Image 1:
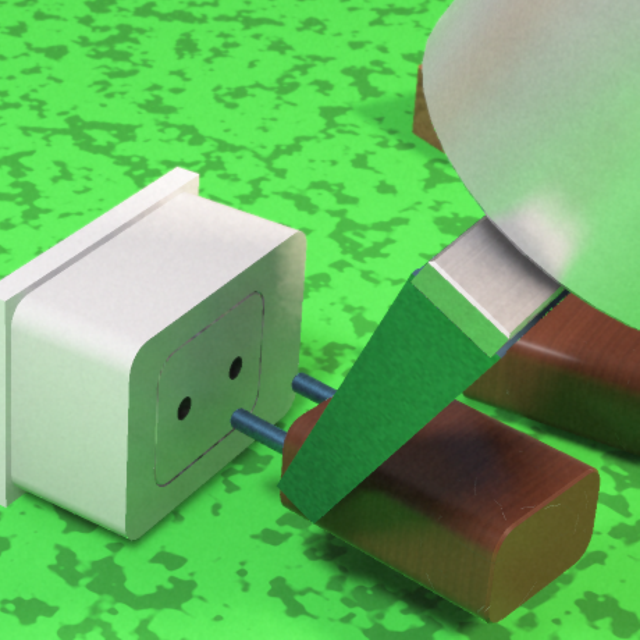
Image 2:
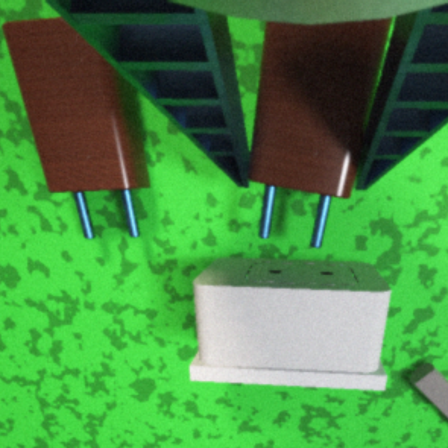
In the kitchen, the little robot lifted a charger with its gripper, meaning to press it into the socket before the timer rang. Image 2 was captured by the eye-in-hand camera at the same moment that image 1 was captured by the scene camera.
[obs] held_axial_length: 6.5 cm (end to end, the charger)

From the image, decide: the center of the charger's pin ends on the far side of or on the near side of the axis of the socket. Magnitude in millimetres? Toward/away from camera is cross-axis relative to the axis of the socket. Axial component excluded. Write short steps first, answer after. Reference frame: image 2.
Image 2: tip at [289, 242], socket at [301, 272]
Image 1: tip at [266, 398], socket at [210, 387]
Let g be the gap along the axis, d the offset away from image 2's camera, and s the offset to the right in image 2
s ≈ -4.7 mm
In image 2 it looks 10.4 mm out along the axis: 0.97 g + 0.23 d = 10.4
In image 1 it looks -2.2 mm across the axis (down is positive): 0.79 d + 0.61 s = -2.2
Solving: g = 10.5 mm, d = 0.8 mm
=> Far side, 0.8 mm
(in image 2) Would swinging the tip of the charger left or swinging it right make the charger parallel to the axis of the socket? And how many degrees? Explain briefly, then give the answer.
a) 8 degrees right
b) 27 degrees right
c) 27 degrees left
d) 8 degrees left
Tip at [289, 242]
50 mm back along its center line: [319, 71]
If it were straight, that would be at [295, 68]
The difference has a component of 23.7 px right
At about 3.34 px/mm, that's 23.7 / 3.34 = 7.1 mm
Its rear end leans asin(7.1 / 50) = 8° that way, so its tip points left
=> a
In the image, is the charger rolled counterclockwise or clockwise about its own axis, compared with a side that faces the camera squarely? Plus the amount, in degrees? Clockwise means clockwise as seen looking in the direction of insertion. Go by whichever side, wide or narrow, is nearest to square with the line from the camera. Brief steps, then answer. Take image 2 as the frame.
Across its tip, its midline runs from [257, 236] to [321, 248]
Square to the camera, that would run from [257, 236] to [321, 248]
So it's rolled about 0°
=> 0 degrees
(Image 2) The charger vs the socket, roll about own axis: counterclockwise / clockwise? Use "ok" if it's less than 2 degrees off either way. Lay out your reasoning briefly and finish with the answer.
Across its tip, its midline runs from [257, 236] to [321, 248]
Matched to the socket, that would run from [257, 236] to [321, 248]
So it's rolled about 0°
=> ok
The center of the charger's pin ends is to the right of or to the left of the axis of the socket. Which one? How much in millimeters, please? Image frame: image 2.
Left, 4.7 mm
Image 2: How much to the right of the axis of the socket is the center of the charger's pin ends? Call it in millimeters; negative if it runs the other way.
-4.7
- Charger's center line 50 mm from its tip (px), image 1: [475, 509]
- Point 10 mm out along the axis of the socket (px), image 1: [252, 404]
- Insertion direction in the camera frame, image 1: [-0.77, -0.26, 0.59]
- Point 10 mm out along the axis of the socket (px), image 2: [302, 244]
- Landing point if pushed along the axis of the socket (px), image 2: [288, 271]
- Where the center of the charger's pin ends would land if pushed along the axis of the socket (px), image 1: [222, 381]
